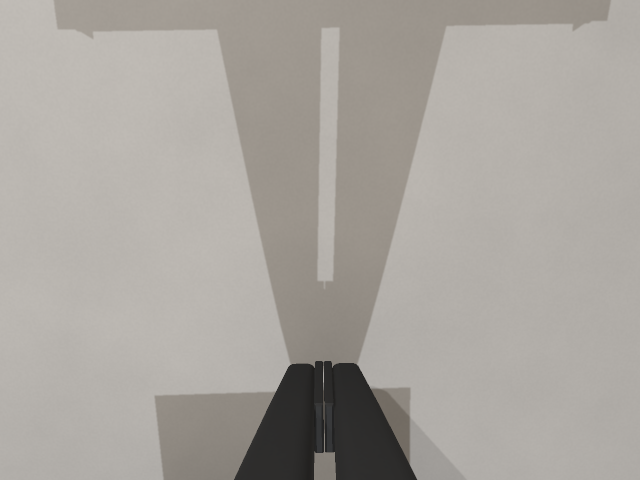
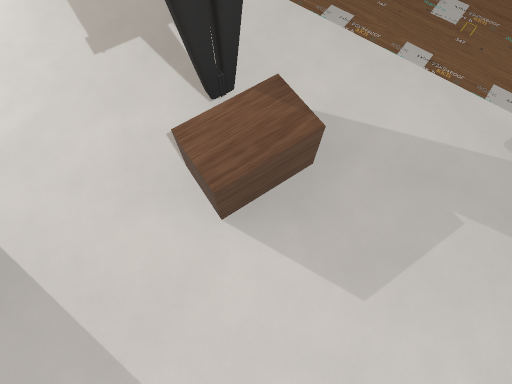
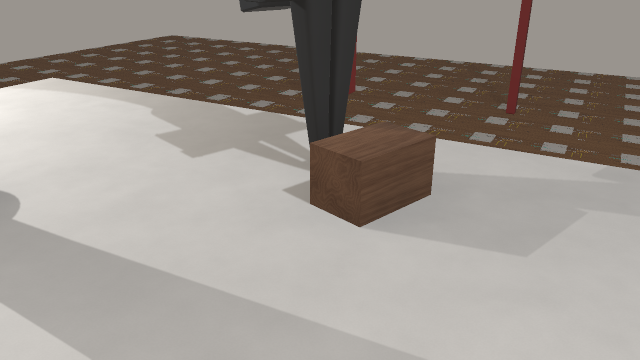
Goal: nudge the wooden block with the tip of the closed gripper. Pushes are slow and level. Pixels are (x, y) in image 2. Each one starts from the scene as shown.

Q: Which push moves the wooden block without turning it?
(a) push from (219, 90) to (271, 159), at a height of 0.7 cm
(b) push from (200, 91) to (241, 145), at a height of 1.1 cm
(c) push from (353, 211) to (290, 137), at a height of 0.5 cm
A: (b)

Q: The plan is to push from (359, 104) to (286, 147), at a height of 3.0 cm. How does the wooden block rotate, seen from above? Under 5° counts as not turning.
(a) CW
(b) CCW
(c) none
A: a

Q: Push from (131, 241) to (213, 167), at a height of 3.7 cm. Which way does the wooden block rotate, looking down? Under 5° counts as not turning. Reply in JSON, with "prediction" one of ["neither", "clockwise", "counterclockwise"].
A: {"prediction": "neither"}

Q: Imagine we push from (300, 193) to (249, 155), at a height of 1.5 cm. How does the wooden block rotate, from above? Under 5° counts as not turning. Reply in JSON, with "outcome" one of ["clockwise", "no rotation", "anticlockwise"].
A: {"outcome": "no rotation"}

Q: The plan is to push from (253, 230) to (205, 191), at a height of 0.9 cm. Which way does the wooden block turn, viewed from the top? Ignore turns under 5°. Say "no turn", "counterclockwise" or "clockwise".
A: clockwise

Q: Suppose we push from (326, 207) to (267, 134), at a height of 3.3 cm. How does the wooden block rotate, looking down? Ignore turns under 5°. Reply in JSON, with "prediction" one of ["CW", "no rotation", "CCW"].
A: {"prediction": "CCW"}

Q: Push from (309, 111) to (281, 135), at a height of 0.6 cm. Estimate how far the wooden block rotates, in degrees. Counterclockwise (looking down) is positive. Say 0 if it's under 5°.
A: 0

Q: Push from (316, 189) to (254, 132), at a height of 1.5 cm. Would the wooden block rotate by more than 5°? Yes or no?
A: Yes

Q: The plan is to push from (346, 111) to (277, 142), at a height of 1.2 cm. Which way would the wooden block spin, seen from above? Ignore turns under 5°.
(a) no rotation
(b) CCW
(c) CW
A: a

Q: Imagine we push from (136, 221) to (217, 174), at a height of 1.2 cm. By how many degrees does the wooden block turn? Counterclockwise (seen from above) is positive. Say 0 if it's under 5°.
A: 0

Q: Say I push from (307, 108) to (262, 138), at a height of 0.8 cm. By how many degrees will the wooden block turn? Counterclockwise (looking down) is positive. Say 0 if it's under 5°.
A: 7

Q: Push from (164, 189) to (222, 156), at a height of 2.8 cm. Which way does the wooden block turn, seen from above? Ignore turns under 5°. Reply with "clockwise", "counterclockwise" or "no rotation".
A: no rotation

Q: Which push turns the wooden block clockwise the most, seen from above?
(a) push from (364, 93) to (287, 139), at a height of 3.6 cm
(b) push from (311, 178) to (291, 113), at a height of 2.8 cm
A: (a)
